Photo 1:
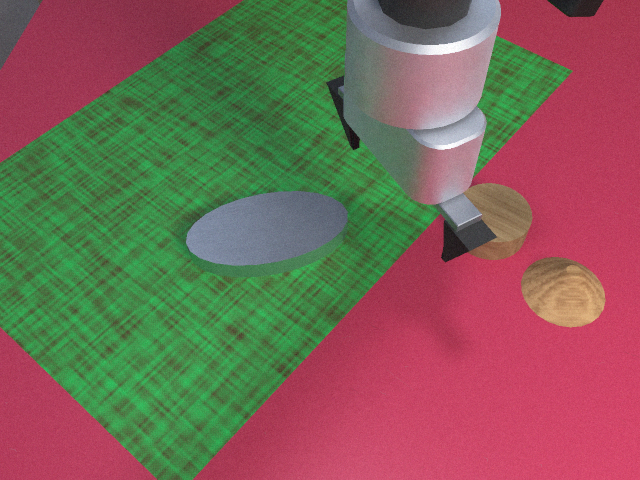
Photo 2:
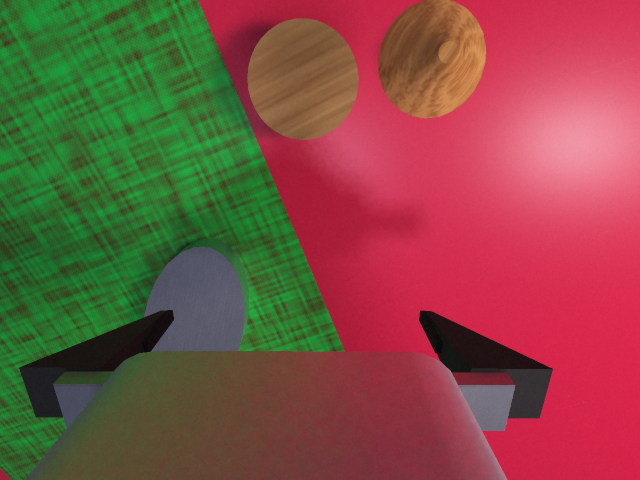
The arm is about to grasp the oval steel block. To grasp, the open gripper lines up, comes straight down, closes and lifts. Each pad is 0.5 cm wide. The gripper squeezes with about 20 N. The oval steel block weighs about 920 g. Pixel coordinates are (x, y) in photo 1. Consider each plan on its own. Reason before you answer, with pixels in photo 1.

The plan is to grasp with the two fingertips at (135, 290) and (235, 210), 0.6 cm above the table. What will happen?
Way in: a finger hits the oval steel block at (237, 202).
Answer: A finger hits the oval steel block on the way in.

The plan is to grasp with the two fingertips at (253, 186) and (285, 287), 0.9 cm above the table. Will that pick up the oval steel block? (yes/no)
Way in: clear.
The fingers overlap it by 0.8 cm from their tips.
Width at the pads: 6.9 cm
Once gripped, the pads press on it head-on.
Weight: about 920 g
Center of mass: (268, 233), 0.3 cm horizontally from the middle of where it's gripped
The pads can hold that.
Answer: yes
